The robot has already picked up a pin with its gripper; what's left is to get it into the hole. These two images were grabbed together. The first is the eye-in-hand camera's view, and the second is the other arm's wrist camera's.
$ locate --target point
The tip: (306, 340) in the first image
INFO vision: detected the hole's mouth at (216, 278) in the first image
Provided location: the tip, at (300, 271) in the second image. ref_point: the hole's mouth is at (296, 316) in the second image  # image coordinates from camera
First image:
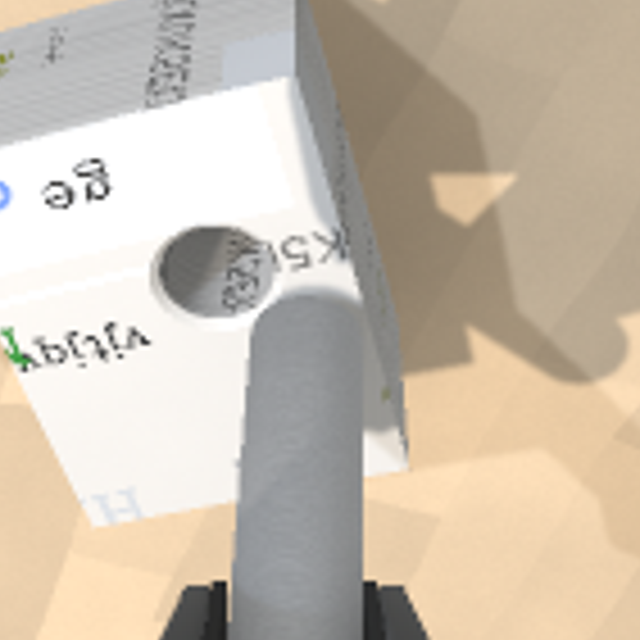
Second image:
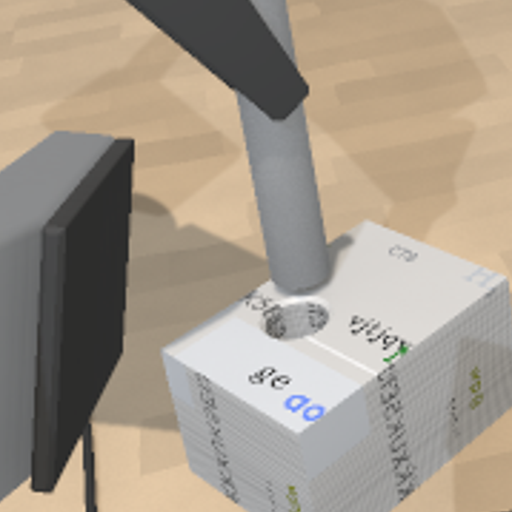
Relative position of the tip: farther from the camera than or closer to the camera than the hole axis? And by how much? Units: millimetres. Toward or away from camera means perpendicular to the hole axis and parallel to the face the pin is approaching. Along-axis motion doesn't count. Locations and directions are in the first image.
6.1 mm farther
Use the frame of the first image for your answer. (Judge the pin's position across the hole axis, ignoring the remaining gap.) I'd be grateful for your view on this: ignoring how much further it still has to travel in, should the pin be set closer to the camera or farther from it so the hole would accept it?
closer
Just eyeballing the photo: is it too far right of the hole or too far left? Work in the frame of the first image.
It's too far right.
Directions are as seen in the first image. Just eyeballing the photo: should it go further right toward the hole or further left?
It should go further left.
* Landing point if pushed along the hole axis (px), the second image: (302, 283)
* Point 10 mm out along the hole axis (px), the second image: (287, 273)
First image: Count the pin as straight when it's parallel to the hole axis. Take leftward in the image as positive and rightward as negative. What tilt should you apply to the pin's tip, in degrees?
1.6°
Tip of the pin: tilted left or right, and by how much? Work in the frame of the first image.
Right by 1.6°
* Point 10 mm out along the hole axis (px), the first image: (212, 335)
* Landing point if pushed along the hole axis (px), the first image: (306, 324)
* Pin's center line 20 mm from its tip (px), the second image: (285, 187)
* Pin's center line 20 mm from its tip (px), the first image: (301, 463)
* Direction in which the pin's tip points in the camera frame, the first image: [0.03, -0.77, 0.64]
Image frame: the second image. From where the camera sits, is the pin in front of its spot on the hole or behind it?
behind
